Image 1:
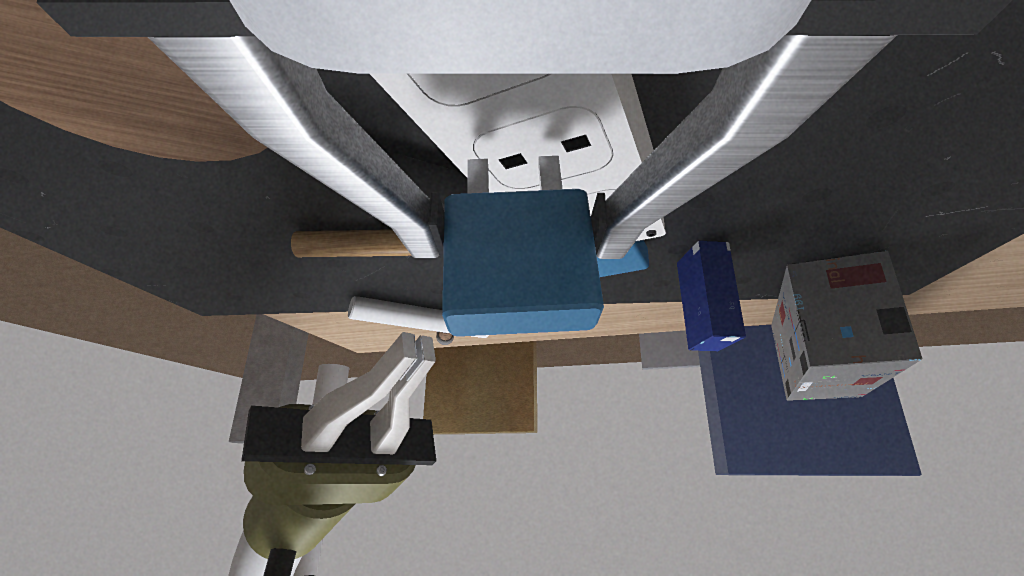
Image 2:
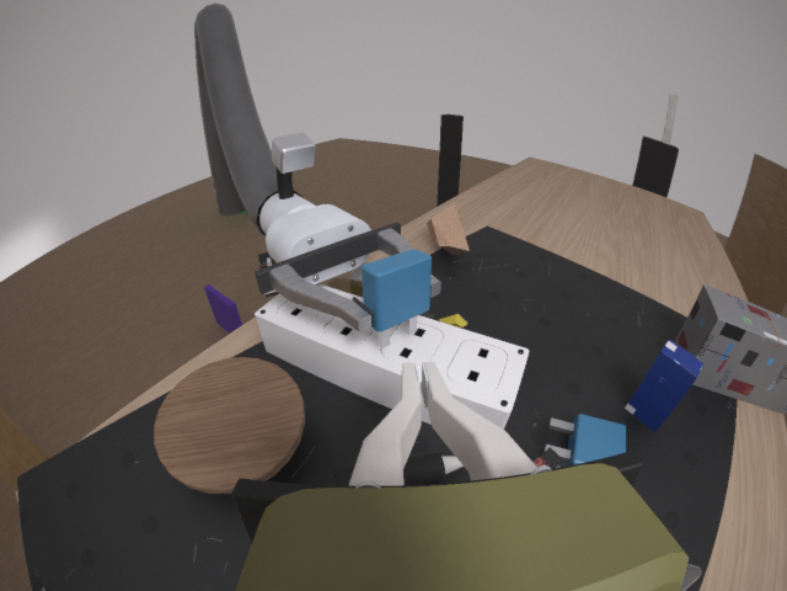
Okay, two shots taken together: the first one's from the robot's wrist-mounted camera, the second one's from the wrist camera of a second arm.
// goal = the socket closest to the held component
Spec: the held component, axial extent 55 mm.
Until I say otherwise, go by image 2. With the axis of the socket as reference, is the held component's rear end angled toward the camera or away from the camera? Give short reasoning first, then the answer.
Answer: If it were straight, the held component would be seen about 47° from end-on
It's seen about 53° from end-on
Its rear end leans 53 - 47 = 6° away from the camera, so its tip points toward the camera
Answer: away

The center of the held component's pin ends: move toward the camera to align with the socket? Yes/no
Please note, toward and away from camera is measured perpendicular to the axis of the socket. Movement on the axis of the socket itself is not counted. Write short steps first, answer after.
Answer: Image 2: tip at x=397, y=339, socket at x=413, y=342
Image 1: tip at x=513, y=160, socket at x=543, y=152
Let g be the gap along the axis, d the offset away from image 2's camera, and s the offset to the right in image 2
s ≈ -10.0 mm
In image 2 it looks 1.7 mm out along the axis: 0.73 g + 0.68 d + 0.02 s = 1.7
In image 1 it looks 2.0 mm out along the axis: 0.79 g - 0.44 d + 0.43 s = 2.0
Solving: g = 6.0 mm, d = -3.6 mm
Answer: no

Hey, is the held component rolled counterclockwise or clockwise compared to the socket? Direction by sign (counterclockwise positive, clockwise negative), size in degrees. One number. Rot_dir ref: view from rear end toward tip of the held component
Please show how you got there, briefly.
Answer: Across its tip, its midline runs from x=380, y=347 to x=414, y=331
Matched to the socket, that would run from x=387, y=351 to x=407, y=327
So it's rolled about 24° clockwise
Answer: -24

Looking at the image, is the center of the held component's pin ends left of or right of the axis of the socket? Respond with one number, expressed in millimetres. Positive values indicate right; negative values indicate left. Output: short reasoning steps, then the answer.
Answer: Tip at x=397, y=339, socket at x=413, y=342
Gap along the axis ≈ 5.9 mm
Pushed straight in, it lands at x=397, y=345
Its miss has a component of 15.1 px left
Scale that way ≈ 1.52 px/mm
Offset = 15.1 / 1.52 = 9.9 mm
Answer: -9.9
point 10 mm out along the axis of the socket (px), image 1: x=544, y=178
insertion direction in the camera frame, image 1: [0.01, -0.93, 0.37]
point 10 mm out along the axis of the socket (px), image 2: x=413, y=331
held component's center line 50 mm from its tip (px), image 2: x=397, y=268
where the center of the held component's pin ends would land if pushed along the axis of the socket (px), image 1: x=513, y=145
